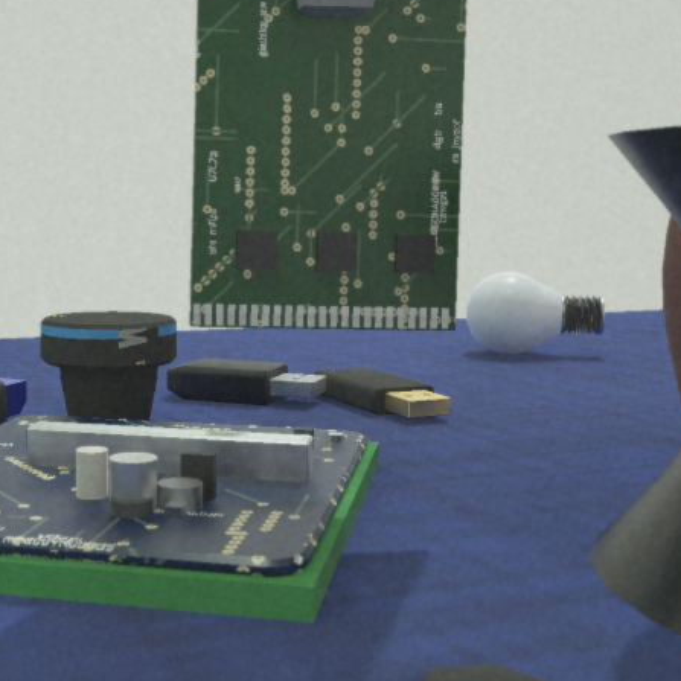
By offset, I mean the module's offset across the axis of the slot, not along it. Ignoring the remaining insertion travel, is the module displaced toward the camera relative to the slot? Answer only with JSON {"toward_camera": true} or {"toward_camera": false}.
{"toward_camera": true}
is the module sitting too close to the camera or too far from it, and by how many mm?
too close to the camera, 3.1 mm
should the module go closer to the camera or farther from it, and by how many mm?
farther from the camera, 3.1 mm
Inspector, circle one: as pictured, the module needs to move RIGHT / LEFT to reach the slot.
Left
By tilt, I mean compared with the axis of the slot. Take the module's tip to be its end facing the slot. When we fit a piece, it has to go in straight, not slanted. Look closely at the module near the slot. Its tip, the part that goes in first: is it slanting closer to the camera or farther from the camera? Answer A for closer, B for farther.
A
